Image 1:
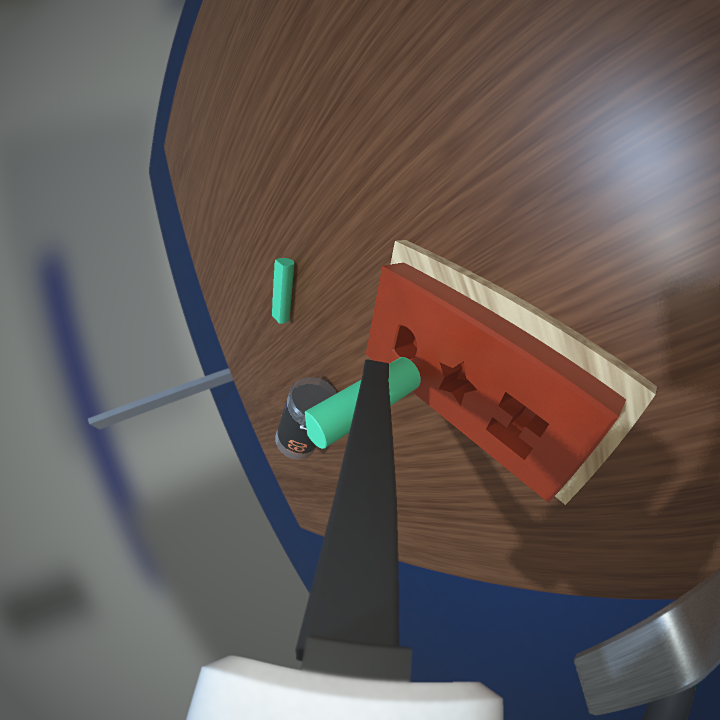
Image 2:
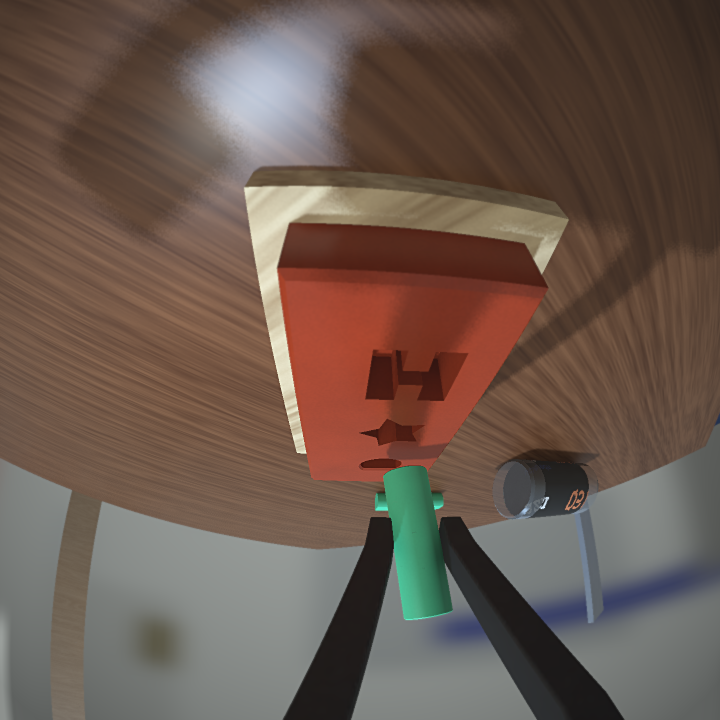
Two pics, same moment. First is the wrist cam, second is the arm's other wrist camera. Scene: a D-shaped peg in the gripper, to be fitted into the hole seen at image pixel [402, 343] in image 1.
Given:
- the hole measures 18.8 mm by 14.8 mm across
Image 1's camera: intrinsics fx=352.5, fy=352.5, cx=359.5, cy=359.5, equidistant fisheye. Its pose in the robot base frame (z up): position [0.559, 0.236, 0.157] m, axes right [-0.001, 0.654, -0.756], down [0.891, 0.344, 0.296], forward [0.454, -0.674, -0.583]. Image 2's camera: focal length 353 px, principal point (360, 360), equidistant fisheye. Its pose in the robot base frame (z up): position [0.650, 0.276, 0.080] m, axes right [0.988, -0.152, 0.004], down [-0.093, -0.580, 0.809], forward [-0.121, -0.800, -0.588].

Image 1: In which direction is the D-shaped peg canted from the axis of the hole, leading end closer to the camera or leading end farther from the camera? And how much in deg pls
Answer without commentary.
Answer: 4° closer
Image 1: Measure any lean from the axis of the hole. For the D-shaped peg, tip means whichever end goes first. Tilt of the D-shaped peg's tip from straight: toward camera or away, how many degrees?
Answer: Toward, 4°
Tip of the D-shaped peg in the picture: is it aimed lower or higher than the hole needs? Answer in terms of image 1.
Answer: higher
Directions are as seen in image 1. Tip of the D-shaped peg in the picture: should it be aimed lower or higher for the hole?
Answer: lower
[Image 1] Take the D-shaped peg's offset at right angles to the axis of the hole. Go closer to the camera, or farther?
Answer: Farther.
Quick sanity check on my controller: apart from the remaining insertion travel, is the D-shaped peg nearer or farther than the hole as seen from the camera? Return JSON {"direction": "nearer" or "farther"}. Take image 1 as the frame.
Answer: {"direction": "nearer"}
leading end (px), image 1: (407, 373)
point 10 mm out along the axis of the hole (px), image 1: (389, 348)
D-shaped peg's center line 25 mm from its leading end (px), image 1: (372, 394)
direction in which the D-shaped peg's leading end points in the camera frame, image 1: [0.75, -0.39, 0.53]
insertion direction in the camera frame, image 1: [0.76, -0.30, 0.58]
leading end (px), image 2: (404, 472)
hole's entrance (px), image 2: (381, 466)
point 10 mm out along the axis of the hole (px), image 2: (381, 486)
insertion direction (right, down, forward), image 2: [0.00, -0.81, 0.59]
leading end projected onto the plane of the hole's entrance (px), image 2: (403, 456)
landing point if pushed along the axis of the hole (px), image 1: (417, 368)
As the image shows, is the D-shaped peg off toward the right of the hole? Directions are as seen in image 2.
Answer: Yes
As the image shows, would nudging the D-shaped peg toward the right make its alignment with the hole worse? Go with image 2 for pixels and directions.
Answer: Yes
